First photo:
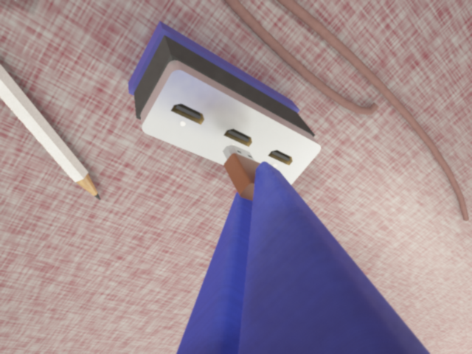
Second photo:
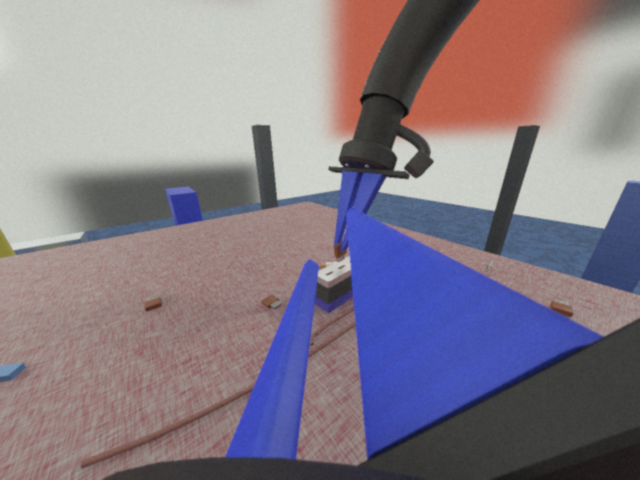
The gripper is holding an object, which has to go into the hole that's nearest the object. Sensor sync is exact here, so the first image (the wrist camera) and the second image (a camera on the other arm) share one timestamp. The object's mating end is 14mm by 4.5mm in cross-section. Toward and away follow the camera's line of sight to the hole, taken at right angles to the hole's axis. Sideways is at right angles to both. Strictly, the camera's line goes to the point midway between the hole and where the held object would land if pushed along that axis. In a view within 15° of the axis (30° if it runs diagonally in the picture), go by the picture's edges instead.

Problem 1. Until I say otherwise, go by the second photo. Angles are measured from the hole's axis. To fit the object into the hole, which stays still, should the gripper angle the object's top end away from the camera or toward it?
Angle the top end 5 degrees away from the camera.

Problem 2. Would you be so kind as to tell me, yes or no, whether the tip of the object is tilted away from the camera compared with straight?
Yes

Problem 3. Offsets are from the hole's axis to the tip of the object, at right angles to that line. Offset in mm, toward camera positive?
-3.3 mm

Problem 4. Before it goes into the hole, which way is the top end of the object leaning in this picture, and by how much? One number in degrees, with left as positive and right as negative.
5°

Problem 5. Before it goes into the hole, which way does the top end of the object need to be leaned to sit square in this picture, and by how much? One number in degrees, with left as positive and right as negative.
-5°
